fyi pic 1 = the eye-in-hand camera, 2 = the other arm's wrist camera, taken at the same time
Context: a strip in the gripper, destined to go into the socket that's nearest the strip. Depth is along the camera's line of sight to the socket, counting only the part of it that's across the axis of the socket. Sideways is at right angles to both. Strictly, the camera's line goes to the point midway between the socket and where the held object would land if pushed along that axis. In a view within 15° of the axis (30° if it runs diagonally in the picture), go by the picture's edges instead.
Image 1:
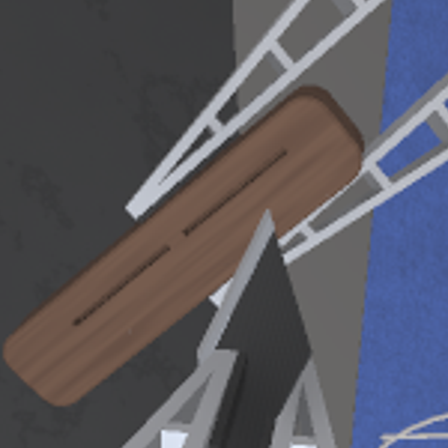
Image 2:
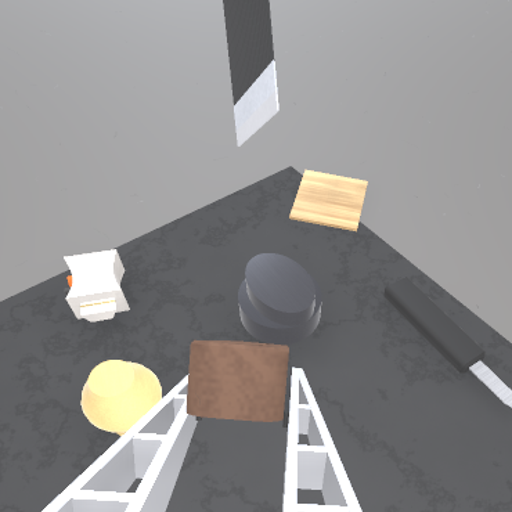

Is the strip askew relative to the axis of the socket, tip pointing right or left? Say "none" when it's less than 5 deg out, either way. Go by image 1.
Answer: left

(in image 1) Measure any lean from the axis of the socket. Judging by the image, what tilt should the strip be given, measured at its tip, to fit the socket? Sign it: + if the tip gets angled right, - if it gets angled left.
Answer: 12°

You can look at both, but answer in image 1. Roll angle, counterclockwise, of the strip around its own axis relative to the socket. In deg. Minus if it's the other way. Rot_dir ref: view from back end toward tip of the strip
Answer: 23

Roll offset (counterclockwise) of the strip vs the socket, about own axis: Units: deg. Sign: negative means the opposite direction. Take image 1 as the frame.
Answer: 23

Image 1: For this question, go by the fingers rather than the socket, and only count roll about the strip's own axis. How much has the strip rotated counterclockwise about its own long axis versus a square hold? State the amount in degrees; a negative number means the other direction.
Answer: -21
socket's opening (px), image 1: [233, 193]
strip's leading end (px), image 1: [232, 282]
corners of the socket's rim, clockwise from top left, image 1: [182, 231], [282, 148], [286, 152], [185, 235]
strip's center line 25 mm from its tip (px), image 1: [243, 345]
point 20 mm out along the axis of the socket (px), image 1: [220, 218]
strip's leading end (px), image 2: [256, 130]
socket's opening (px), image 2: [262, 345]
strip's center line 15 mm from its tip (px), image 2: [249, 63]
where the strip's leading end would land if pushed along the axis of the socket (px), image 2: [239, 343]
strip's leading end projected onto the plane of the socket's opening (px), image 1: [265, 200]

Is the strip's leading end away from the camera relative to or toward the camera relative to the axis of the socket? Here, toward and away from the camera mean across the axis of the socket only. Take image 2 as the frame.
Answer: toward
